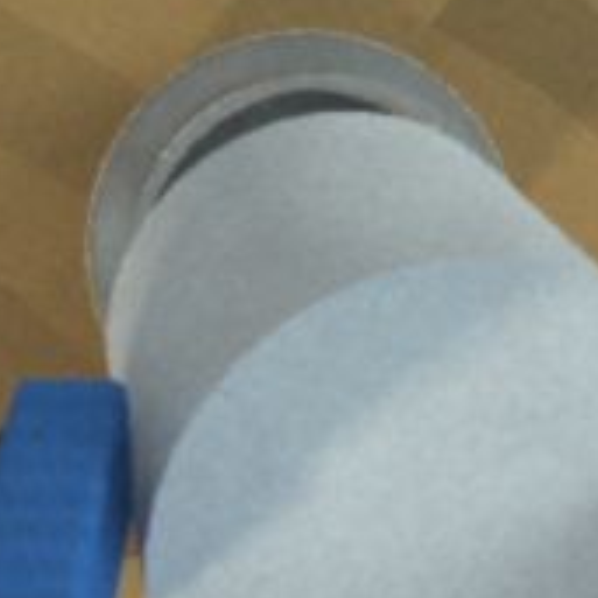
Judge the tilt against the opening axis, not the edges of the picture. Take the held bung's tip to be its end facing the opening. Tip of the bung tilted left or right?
Left
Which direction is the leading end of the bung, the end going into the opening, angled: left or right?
left
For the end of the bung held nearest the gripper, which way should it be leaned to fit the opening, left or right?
left
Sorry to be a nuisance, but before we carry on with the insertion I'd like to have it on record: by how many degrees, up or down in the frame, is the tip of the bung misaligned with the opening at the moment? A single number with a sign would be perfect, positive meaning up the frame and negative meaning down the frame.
+18°
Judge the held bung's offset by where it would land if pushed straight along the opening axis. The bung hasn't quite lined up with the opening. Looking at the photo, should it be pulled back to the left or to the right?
It should be pulled back to the right.
